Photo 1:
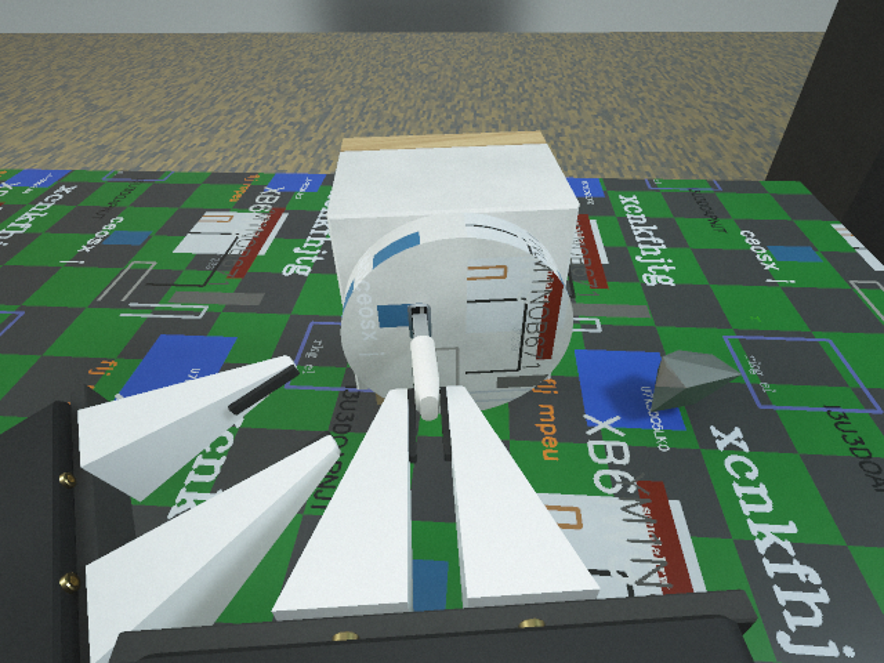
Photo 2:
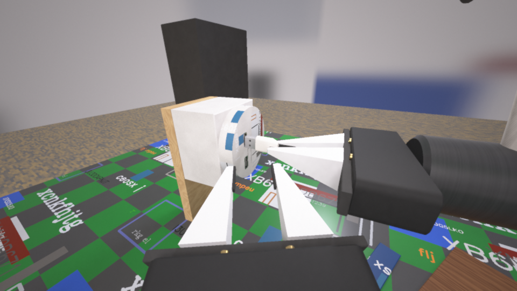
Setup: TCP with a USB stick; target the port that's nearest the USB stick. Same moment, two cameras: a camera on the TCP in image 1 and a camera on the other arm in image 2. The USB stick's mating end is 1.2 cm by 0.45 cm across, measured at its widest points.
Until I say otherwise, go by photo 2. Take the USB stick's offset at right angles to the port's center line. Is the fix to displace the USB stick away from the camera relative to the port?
No
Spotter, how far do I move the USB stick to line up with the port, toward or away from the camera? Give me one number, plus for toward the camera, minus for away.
+1 mm
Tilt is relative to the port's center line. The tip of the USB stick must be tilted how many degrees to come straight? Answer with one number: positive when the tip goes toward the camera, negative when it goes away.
-3°
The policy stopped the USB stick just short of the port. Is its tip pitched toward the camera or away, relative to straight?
Its tip is pitched toward the camera.
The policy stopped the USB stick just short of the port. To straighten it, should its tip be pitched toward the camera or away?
Its tip should be pitched away from the camera.
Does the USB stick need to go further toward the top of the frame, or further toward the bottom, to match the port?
Further toward the top
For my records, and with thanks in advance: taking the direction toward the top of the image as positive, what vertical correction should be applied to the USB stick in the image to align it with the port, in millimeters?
+2 mm
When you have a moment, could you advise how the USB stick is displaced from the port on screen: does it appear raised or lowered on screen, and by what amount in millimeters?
Lowered, 2 mm
